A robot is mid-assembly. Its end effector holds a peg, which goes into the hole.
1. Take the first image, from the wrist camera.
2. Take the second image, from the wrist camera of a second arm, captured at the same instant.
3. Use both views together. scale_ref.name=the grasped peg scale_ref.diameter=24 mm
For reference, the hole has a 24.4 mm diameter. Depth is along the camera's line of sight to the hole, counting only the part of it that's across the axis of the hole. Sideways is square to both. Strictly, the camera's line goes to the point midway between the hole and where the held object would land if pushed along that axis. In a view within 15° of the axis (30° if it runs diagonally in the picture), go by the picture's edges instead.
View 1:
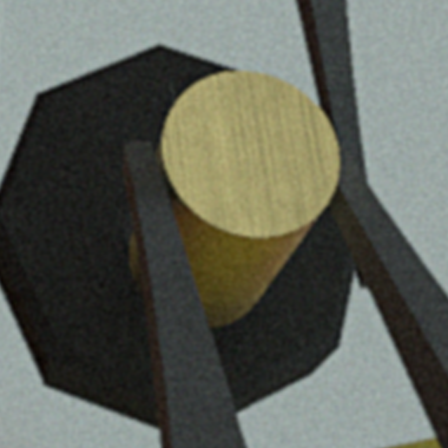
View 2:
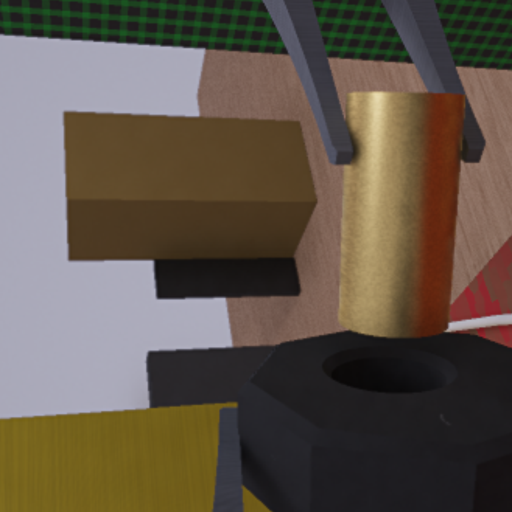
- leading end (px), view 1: [198, 257]
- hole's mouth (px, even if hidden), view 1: [201, 228]
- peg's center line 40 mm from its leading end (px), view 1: [240, 172]
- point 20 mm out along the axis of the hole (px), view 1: [221, 186]
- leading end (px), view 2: [393, 322]
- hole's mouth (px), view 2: [389, 367]
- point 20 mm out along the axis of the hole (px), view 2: [393, 275]
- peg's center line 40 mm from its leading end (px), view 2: [403, 135]
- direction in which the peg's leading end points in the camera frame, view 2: [-0.02, 0.97, 0.25]
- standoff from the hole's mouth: 0.8 cm
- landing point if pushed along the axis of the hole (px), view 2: [391, 355]
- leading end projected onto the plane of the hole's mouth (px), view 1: [191, 271]
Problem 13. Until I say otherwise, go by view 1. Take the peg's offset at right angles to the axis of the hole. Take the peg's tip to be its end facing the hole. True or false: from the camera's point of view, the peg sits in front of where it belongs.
True
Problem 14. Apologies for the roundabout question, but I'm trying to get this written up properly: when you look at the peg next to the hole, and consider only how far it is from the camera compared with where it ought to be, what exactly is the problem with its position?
It's too close to the camera
